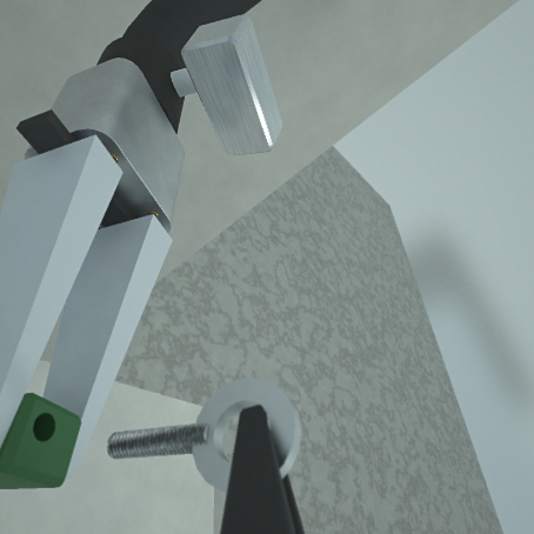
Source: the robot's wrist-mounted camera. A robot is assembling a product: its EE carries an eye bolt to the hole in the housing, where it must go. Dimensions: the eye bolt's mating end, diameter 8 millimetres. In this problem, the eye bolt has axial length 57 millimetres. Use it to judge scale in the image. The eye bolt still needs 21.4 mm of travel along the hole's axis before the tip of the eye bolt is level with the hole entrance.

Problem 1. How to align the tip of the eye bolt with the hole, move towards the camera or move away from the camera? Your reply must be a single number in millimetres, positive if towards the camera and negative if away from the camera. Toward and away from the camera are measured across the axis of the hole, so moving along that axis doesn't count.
6
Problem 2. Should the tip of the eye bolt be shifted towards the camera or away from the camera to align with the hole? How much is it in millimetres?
towards, 6 mm
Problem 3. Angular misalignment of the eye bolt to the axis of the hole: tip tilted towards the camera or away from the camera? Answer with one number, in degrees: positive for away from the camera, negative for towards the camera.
5
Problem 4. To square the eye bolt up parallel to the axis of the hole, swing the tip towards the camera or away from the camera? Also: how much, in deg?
towards, 5 deg
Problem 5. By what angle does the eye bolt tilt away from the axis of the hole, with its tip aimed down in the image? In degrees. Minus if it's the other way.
1
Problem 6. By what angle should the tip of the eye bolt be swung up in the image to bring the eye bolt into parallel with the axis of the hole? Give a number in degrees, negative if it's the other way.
1
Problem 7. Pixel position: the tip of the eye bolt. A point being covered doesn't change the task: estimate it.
(115,445)
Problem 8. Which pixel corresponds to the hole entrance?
(44,427)
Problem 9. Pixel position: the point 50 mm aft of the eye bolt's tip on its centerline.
(272,431)
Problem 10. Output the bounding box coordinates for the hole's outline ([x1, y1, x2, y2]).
[33, 412, 55, 441]
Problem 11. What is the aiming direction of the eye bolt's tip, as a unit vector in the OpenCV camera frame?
[-0.91, 0.20, 0.36]
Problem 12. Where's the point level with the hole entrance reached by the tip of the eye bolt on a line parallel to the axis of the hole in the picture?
(57,449)
